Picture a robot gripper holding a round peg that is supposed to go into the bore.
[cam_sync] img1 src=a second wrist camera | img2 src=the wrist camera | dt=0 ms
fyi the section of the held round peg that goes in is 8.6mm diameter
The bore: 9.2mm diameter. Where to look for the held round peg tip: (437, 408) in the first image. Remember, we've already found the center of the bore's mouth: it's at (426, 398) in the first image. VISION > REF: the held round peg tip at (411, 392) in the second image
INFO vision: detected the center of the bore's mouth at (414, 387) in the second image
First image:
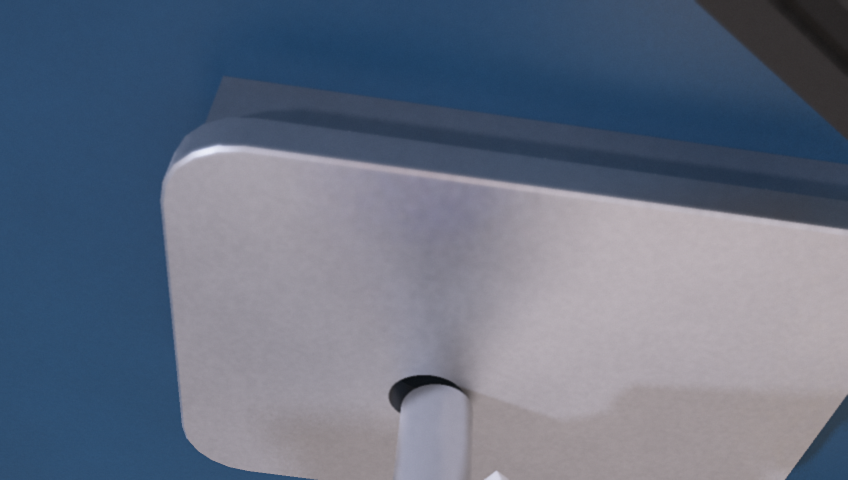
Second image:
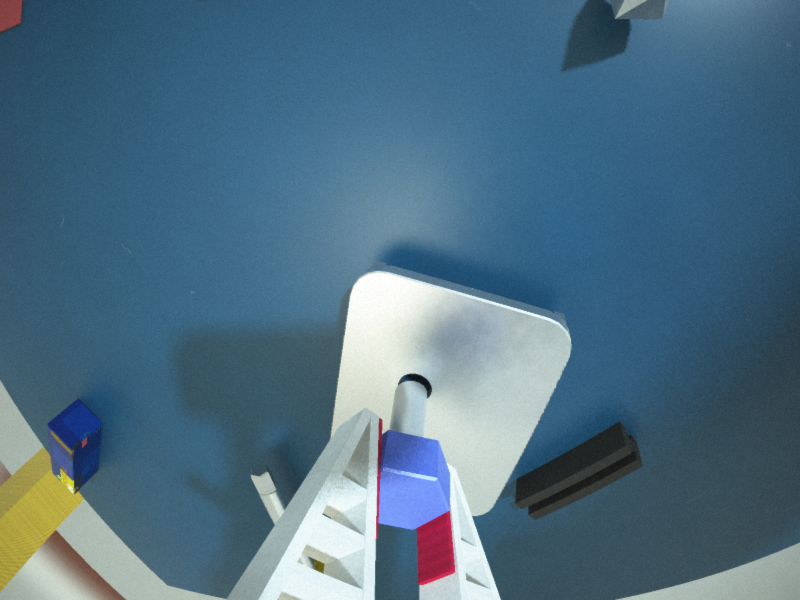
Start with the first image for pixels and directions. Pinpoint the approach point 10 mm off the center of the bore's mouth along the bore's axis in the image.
(421, 472)

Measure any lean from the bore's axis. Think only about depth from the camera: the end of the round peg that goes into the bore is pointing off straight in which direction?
Away from the camera

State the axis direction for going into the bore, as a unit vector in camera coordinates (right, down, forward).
[0.07, -0.69, 0.72]

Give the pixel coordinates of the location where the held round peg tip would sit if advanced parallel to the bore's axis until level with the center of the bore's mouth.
(437, 403)

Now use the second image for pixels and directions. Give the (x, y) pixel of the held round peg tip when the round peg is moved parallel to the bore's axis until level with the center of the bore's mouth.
(411, 391)

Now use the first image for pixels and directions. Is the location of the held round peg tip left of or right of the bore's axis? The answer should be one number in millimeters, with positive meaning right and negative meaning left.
+1.3

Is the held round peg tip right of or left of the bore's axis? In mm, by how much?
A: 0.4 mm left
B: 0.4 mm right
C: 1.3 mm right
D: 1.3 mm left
C

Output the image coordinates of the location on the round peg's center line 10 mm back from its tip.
(432, 473)

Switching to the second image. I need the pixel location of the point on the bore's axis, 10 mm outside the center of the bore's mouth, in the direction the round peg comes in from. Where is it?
(406, 411)

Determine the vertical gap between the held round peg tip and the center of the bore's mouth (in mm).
0.8 mm

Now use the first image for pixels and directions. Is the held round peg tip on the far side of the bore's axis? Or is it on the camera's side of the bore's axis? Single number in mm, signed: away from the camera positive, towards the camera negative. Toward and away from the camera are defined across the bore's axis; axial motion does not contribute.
+0.7

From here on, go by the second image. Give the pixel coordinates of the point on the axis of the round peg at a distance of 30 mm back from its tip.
(402, 477)
